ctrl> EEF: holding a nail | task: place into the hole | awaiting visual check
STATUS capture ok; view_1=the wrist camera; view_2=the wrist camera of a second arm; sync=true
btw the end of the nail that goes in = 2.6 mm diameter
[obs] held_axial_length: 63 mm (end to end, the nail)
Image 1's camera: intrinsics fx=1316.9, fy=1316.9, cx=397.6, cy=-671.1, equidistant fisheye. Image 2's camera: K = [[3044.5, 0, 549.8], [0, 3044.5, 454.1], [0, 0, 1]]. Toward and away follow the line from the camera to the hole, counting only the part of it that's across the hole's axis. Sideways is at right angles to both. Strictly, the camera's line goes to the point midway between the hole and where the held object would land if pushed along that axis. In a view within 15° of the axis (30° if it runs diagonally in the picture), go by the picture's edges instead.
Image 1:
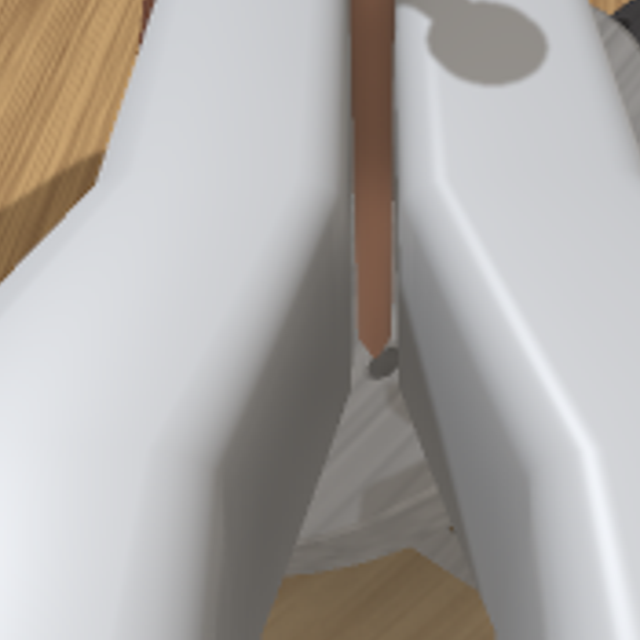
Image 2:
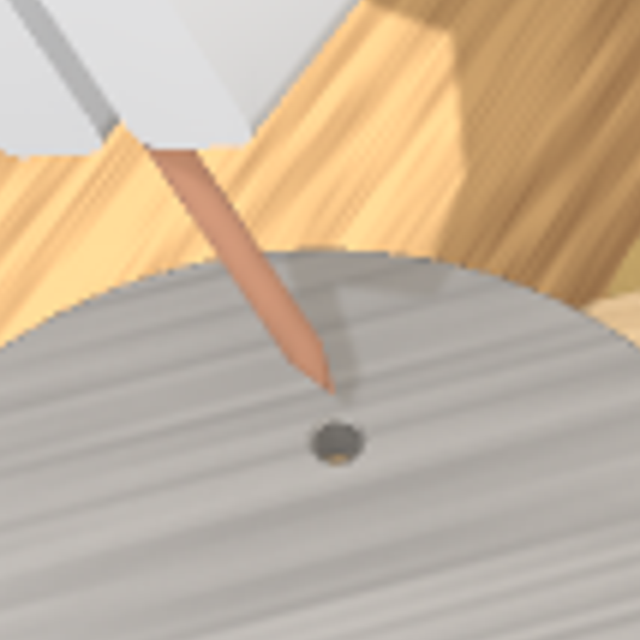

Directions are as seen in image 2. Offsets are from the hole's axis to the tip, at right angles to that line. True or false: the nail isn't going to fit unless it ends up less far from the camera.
True

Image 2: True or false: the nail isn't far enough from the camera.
False

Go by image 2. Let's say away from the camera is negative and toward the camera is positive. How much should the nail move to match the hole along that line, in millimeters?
+2.2 mm

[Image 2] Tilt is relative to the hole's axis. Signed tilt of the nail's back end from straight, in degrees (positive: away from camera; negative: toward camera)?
+23°

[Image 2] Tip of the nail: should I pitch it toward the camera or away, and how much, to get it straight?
Away, 23°

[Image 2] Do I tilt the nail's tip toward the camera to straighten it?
No.

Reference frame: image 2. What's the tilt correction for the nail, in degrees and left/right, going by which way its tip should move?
24° left

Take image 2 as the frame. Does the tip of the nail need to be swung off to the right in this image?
No.
